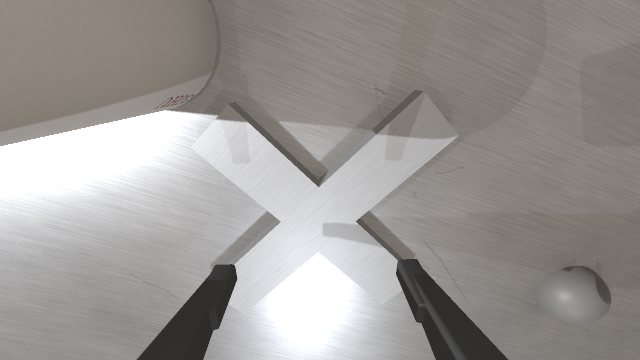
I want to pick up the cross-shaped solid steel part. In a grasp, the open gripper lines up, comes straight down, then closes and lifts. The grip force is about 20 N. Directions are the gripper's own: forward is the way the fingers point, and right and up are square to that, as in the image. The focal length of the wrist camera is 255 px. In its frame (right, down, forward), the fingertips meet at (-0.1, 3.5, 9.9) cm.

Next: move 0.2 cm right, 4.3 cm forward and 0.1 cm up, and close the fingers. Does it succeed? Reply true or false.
true

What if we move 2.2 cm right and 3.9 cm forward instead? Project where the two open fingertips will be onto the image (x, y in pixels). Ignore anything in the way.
(298, 218) and (414, 215)

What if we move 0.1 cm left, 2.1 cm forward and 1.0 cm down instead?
(248, 258) and (378, 254)

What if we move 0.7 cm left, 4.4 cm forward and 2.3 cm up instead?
(240, 175) and (360, 172)

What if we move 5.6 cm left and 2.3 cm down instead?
(109, 319) and (259, 314)

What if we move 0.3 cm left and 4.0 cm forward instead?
(252, 218) and (368, 215)

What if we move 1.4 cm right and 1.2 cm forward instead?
(278, 251) and (421, 247)
